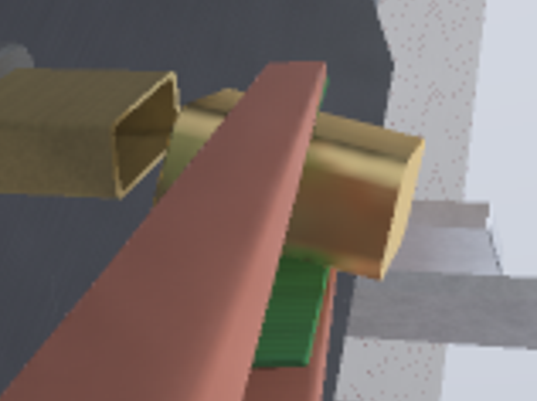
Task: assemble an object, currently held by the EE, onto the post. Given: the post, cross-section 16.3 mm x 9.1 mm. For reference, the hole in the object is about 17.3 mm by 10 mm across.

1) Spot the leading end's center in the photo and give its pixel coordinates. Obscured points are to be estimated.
[193, 149]
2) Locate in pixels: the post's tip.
[148, 131]
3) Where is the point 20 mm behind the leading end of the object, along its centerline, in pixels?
[362, 193]
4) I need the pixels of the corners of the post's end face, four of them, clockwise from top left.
[108, 126], [175, 67], [182, 136], [117, 203]
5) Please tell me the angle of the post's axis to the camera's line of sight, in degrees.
63 degrees
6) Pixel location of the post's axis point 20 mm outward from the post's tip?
[311, 137]
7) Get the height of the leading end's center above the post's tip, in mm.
6.7 mm
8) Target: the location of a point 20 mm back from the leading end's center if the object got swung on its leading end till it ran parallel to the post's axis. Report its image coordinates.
[363, 155]
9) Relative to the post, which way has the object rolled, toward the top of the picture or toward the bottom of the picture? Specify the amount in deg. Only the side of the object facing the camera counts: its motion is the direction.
Up, 18 degrees
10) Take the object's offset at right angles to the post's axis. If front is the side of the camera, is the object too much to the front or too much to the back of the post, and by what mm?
Too much to the front, 1.8 mm.
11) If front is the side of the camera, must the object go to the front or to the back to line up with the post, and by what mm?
To the back, 1.8 mm.
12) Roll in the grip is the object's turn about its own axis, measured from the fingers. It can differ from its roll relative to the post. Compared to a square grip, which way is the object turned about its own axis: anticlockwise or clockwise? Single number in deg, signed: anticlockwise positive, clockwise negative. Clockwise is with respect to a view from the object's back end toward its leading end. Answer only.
-18
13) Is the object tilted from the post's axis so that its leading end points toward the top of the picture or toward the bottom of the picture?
Up
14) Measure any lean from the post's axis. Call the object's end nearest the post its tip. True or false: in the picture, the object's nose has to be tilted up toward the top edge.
False
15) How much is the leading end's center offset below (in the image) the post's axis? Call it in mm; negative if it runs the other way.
1.8
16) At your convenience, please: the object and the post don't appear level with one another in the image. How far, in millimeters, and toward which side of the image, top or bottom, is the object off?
Toward the bottom, 1.8 mm
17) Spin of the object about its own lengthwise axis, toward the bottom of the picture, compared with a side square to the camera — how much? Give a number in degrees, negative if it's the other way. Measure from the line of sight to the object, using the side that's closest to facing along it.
13
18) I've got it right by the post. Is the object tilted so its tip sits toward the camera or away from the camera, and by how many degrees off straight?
Tip toward the camera, 8°
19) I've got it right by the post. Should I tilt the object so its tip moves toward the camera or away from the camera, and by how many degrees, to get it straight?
Tip away from the camera, 8°
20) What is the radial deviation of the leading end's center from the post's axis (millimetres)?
2.6 mm
